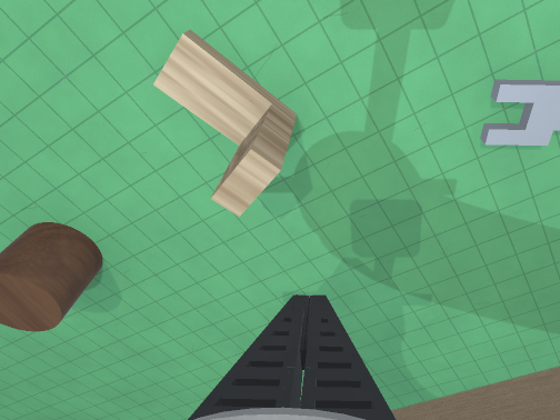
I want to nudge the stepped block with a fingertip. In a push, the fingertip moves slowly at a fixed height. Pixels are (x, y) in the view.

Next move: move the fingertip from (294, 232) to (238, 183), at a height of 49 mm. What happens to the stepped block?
It slides, and turns clockwise by about 20° (seen from above).
